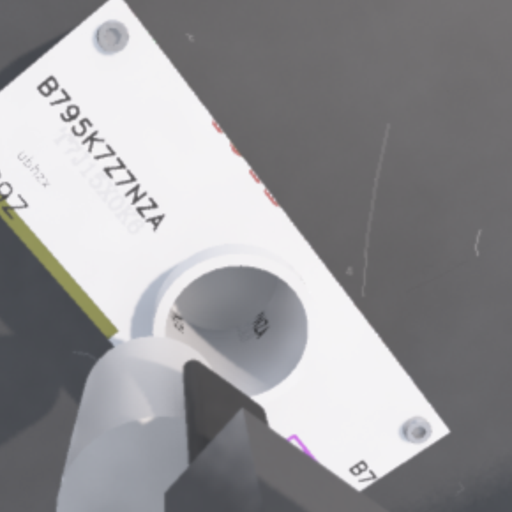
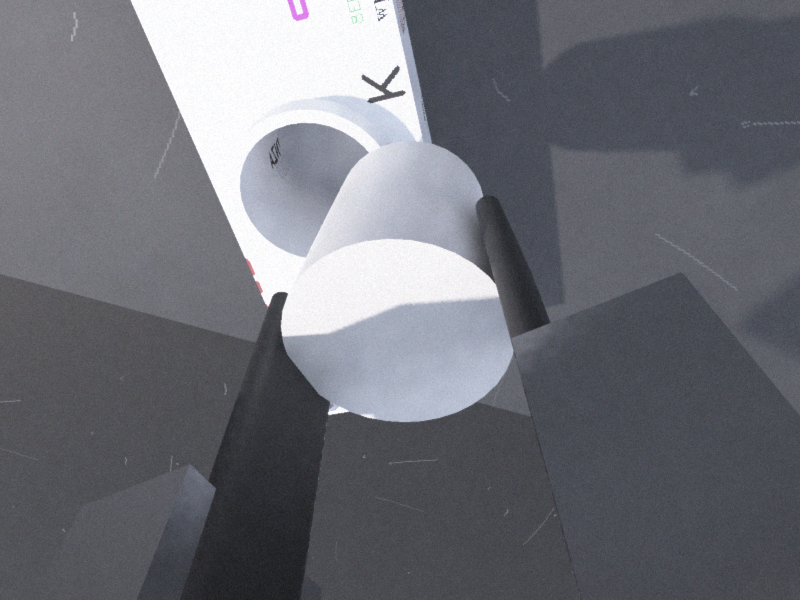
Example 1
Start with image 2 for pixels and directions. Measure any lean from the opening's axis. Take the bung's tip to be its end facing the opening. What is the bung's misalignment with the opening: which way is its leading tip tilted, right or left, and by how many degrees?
Right, 2 degrees
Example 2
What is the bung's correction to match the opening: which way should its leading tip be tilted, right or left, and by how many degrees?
Left, 2 degrees
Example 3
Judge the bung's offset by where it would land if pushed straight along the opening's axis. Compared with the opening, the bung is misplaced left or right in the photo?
Right
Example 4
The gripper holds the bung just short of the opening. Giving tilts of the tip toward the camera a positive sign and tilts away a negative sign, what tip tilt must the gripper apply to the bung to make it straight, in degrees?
-2°
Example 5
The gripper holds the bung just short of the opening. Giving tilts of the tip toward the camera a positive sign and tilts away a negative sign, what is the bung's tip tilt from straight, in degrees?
+2°
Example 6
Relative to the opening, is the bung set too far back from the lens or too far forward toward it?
Too far forward toward the lens, 5.6 mm.
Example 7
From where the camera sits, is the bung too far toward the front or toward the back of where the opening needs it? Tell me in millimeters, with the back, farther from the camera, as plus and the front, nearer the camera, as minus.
-5.6 mm
